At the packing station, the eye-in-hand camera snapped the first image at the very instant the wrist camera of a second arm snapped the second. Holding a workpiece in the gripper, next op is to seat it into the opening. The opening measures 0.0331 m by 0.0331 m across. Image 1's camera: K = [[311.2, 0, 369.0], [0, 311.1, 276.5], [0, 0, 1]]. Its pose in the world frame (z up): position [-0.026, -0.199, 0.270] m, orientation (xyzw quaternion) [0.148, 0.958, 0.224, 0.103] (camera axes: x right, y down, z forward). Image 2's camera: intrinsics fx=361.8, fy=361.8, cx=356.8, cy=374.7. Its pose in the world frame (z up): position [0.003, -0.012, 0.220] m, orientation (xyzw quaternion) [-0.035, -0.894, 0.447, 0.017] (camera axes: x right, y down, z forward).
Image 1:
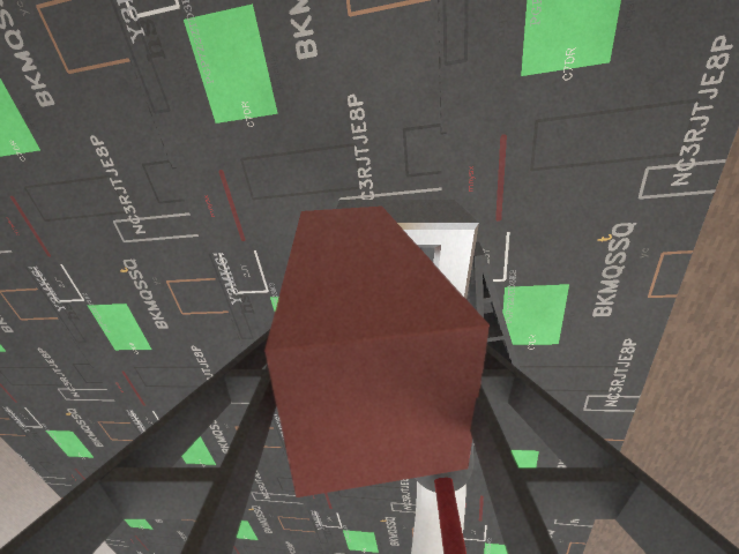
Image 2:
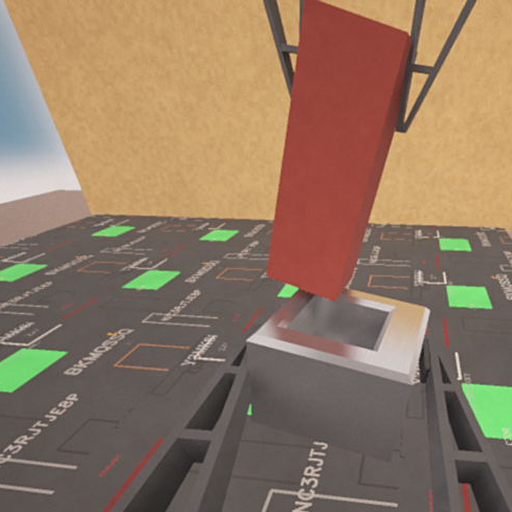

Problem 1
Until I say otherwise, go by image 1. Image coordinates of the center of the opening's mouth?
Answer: x=393, y=285

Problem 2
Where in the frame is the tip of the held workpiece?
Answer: x=344, y=246

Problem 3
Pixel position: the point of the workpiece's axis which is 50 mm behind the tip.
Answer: x=359, y=312

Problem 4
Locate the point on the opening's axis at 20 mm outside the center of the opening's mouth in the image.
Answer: x=396, y=311

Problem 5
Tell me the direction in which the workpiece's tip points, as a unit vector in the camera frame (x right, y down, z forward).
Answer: [-0.14, -0.40, 0.90]

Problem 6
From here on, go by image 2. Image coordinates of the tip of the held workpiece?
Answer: x=312, y=277

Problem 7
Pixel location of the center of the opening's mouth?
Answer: x=341, y=315

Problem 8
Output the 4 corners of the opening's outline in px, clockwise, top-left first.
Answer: x=316, y=289, x=390, y=307, x=373, y=347, x=284, y=324

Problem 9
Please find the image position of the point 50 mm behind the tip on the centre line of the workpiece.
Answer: x=341, y=146

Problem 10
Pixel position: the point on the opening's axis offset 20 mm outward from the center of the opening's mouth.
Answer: x=347, y=266

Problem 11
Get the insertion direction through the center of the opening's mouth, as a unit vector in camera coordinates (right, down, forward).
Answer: [-0.13, 0.78, 0.61]

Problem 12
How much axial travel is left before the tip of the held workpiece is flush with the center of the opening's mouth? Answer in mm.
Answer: 3.9 mm

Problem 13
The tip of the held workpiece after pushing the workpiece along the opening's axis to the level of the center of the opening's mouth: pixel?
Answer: x=311, y=285

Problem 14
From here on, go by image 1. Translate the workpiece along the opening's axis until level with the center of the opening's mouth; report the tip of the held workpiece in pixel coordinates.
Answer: x=345, y=243

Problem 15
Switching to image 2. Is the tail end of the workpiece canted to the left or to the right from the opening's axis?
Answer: Right

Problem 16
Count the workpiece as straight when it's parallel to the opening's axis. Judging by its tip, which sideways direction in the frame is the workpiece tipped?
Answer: Left

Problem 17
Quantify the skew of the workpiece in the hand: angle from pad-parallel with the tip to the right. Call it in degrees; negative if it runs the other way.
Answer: -8

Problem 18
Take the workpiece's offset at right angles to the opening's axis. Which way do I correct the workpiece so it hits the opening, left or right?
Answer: right

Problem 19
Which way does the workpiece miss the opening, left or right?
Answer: left

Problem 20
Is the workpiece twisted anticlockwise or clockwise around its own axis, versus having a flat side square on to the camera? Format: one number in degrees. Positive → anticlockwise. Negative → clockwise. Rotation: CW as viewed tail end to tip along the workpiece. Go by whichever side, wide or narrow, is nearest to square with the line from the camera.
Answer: -14

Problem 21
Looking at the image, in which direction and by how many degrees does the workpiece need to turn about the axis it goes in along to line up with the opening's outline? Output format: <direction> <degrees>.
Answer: clockwise 2

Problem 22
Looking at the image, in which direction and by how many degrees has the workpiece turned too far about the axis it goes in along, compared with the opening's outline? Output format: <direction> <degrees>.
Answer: counterclockwise 2

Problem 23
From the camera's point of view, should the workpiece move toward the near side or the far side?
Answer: Toward the near side.

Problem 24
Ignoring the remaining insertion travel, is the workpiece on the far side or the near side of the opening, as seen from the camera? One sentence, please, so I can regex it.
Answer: It is on the far side.
